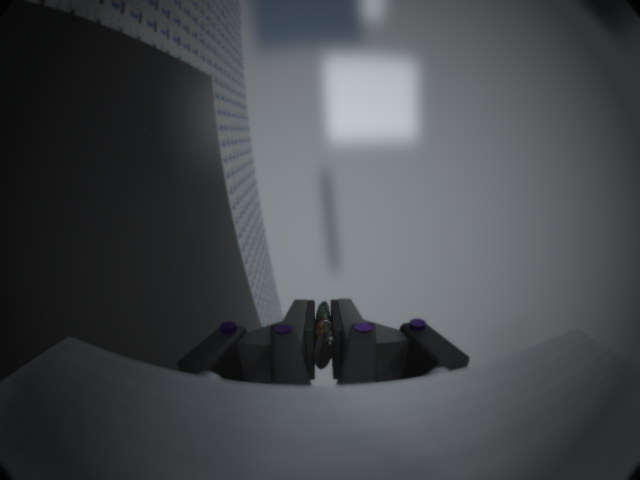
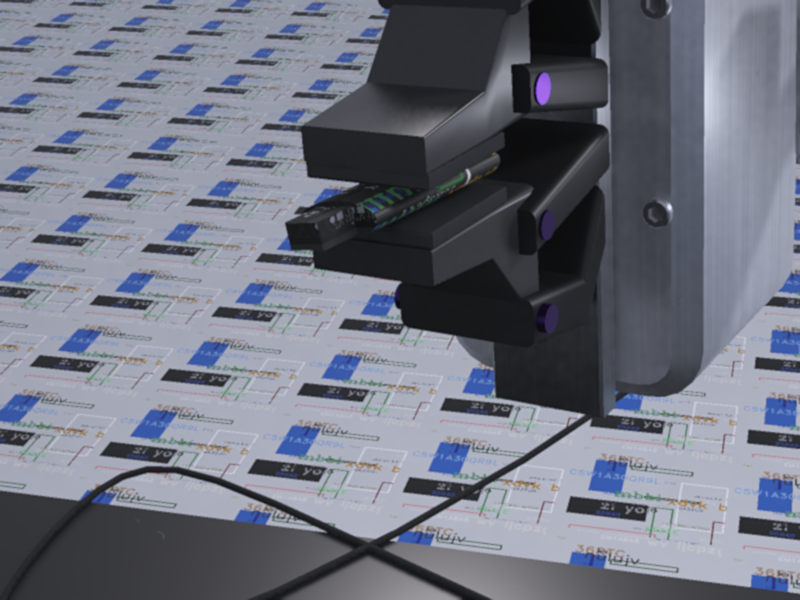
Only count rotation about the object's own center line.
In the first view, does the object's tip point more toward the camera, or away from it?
Away
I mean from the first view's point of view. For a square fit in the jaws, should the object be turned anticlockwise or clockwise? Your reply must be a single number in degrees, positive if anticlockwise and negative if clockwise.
9
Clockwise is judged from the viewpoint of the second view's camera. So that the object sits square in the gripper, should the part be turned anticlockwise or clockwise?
Clockwise
